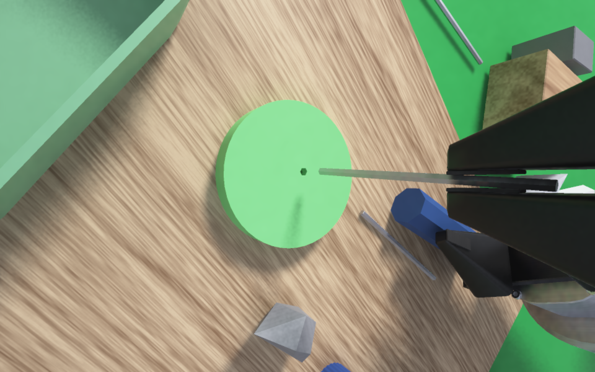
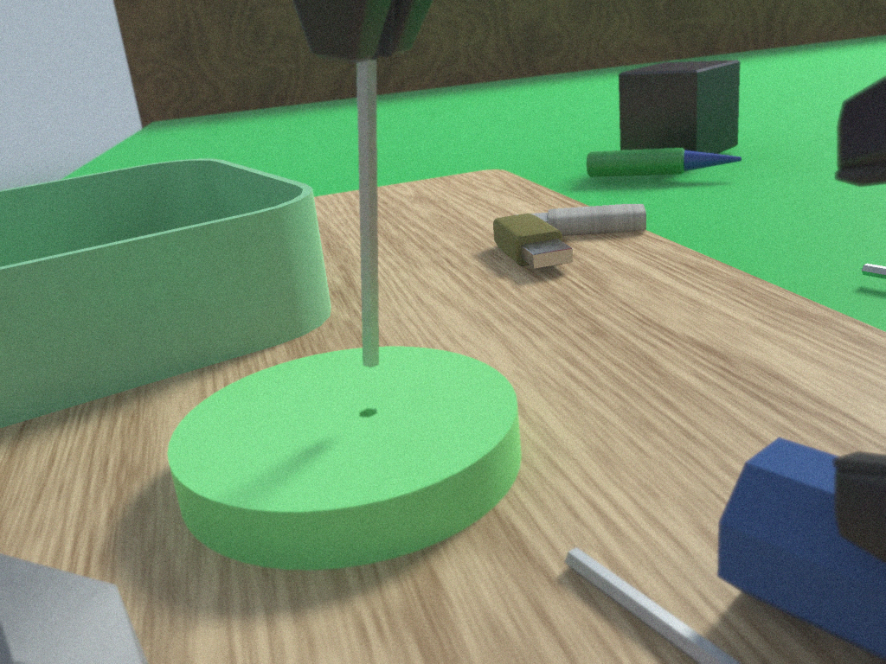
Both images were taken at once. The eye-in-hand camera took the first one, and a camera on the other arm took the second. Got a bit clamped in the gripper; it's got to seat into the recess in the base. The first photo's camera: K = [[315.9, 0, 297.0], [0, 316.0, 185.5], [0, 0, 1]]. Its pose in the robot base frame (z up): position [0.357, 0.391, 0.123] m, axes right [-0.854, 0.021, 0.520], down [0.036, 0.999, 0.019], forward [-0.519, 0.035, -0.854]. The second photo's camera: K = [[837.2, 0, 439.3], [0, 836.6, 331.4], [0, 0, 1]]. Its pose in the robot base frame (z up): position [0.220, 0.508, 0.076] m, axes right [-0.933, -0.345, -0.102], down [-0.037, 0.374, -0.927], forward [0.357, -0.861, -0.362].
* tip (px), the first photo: (320, 171)
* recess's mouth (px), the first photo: (303, 171)
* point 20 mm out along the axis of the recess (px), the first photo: (332, 170)
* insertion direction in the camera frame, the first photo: [-0.52, -0.02, 0.85]
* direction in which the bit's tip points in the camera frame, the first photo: [-0.65, -0.08, 0.76]
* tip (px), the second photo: (370, 363)
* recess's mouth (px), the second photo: (367, 412)
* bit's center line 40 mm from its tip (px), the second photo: (367, 133)
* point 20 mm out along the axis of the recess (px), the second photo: (352, 307)
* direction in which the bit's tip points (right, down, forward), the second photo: [-0.03, 0.88, 0.47]
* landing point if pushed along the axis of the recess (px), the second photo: (378, 413)
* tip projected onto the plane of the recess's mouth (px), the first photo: (307, 171)
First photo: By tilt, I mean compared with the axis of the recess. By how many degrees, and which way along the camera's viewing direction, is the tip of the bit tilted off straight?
9° toward the camera
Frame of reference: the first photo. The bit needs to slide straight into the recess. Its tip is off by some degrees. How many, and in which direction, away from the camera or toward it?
9 degrees, toward the camera.
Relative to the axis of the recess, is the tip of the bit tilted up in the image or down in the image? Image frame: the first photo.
up
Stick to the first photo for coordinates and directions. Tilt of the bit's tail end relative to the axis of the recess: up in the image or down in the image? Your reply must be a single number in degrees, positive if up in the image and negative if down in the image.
-4
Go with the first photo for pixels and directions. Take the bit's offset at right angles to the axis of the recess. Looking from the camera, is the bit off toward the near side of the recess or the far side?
Far side
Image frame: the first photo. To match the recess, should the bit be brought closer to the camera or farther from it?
Closer
